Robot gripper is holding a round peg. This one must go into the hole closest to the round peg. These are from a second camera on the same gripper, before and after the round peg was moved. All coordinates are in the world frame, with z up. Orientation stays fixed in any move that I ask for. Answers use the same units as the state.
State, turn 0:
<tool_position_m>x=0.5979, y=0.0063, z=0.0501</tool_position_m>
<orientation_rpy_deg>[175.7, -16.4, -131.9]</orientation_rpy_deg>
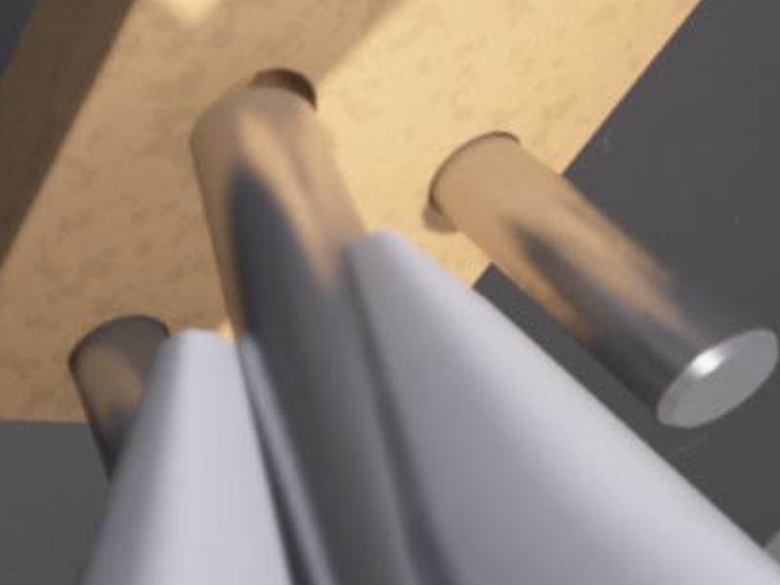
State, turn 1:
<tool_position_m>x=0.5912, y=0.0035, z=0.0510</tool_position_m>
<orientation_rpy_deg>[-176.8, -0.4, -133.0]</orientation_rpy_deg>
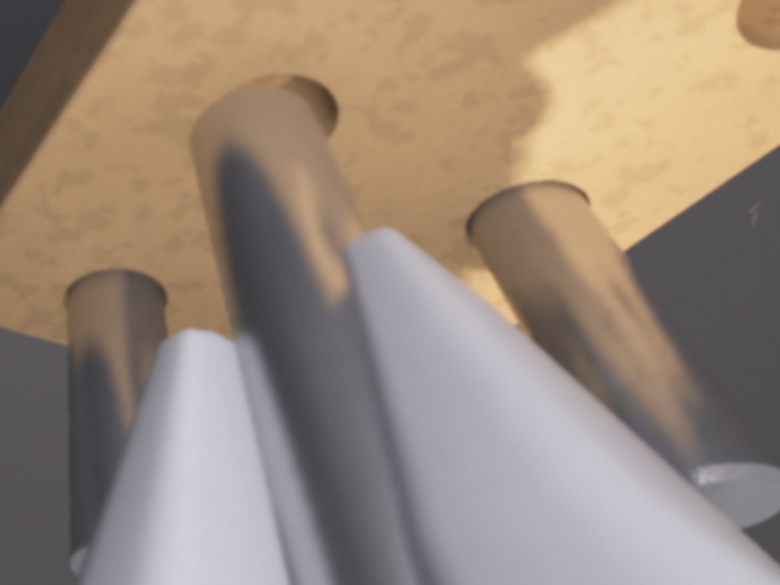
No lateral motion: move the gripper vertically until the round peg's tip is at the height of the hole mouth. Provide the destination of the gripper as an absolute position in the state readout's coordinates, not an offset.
x=0.5912, y=0.0035, z=0.0470
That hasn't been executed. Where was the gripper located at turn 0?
x=0.5979, y=0.0063, z=0.0501
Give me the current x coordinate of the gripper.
0.5912 m
